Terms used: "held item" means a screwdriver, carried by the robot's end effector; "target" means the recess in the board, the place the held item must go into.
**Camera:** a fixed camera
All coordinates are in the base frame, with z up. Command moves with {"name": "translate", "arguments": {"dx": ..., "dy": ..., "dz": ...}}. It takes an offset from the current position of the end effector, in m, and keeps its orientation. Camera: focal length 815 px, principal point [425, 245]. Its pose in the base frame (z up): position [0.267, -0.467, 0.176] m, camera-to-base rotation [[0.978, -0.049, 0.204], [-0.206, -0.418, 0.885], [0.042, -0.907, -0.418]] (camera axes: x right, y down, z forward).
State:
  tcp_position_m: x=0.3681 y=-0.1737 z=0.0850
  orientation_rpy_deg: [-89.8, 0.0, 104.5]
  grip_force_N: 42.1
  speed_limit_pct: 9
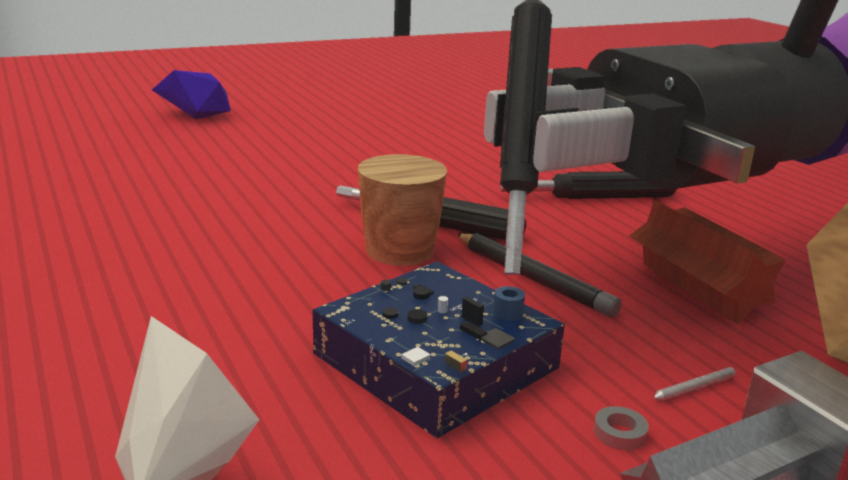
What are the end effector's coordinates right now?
x=0.3681 y=-0.1737 z=0.0850
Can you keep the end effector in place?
{"name": "translate", "arguments": {"dx": 0.0000, "dy": 0.0000, "dz": 0.0000}}
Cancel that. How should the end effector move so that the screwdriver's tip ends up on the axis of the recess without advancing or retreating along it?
{"name": "translate", "arguments": {"dx": 0.0000, "dy": 0.0000, "dz": 0.0000}}
